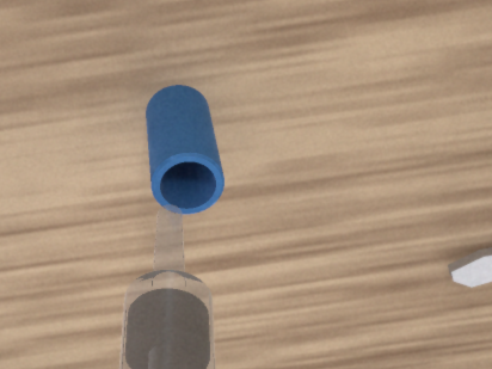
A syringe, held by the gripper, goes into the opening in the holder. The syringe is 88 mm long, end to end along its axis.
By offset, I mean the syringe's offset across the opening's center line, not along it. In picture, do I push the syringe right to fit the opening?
Yes
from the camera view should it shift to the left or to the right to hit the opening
to the right
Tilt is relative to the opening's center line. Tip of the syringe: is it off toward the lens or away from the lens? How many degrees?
Toward the lens, 5°
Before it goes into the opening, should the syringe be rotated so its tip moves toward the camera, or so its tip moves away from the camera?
It should be rotated so its tip moves away from the camera.
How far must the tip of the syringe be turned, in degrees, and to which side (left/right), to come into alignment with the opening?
5 degrees, left
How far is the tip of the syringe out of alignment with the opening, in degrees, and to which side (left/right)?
5 degrees, right
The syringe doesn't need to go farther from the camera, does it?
No, it doesn't.
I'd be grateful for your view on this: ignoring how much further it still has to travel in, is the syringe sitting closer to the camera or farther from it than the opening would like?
farther
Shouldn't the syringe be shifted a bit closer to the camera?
Yes
